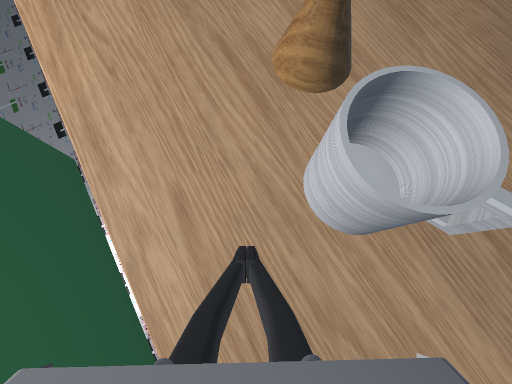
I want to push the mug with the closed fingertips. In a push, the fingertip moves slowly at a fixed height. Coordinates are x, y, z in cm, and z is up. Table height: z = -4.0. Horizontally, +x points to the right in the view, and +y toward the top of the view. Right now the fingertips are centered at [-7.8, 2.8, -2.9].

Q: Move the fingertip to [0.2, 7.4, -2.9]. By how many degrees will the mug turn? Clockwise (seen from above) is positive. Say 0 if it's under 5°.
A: 0
